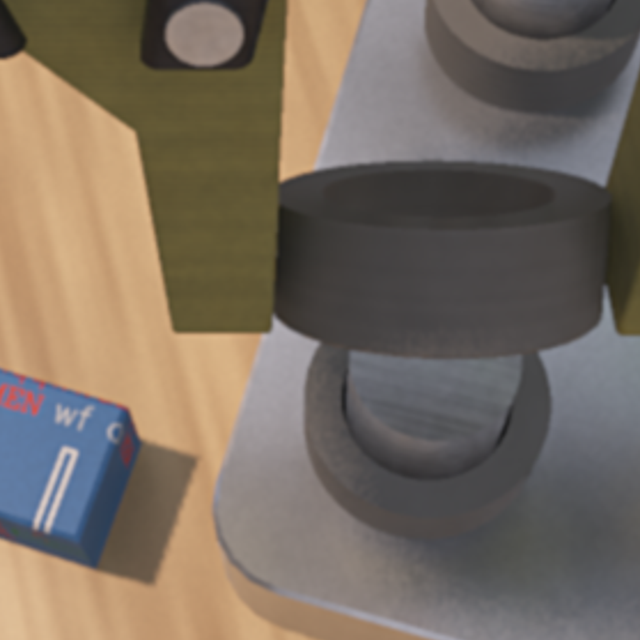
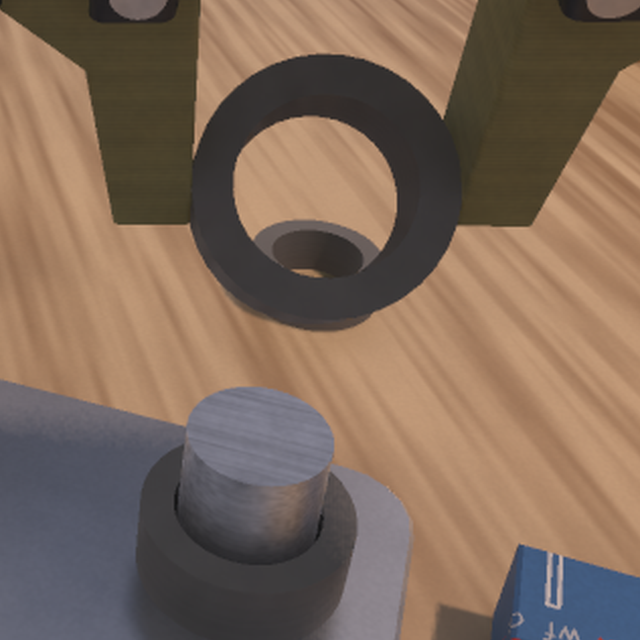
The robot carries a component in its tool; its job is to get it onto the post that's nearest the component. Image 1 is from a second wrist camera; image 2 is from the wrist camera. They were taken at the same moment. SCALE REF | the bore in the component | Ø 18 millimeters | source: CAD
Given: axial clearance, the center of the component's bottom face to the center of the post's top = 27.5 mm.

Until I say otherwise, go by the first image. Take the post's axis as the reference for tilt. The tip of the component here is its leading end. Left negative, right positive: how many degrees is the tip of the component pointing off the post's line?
9°
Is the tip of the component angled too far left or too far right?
Too far right
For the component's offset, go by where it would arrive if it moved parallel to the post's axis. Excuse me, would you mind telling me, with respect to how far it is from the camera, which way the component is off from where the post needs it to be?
Too near the camera
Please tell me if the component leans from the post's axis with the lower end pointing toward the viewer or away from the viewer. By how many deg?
Toward, 51°
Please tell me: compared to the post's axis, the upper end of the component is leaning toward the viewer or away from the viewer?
Away
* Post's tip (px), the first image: x=435, y=359
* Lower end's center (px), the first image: x=433, y=309
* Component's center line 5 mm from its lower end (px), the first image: x=435, y=248
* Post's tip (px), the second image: x=260, y=433
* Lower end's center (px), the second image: x=311, y=200
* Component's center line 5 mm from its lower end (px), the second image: x=318, y=193
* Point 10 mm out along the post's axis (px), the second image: x=271, y=365
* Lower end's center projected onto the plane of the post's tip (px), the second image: x=277, y=400
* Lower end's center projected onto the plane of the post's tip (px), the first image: x=411, y=418
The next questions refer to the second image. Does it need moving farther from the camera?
No.
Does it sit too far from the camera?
Yes.
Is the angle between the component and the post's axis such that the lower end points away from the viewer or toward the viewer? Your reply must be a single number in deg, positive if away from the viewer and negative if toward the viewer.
+51
